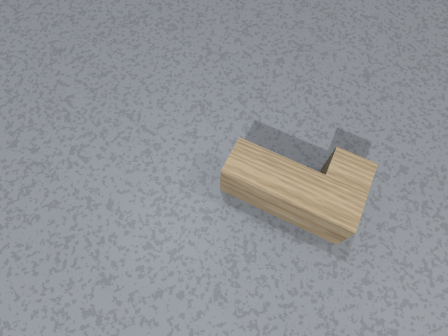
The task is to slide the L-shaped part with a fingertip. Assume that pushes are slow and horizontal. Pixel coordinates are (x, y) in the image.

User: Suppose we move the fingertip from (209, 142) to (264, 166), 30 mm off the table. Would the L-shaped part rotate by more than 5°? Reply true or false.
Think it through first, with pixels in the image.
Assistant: In the image, it goes mostly right.
The center of mass is at (299, 188). Projected to the push's height, it's at (304, 181).
The push's line passes through the center of mass.
Pushing right, through the center of mass, slides it with almost no turn.
Answer: false
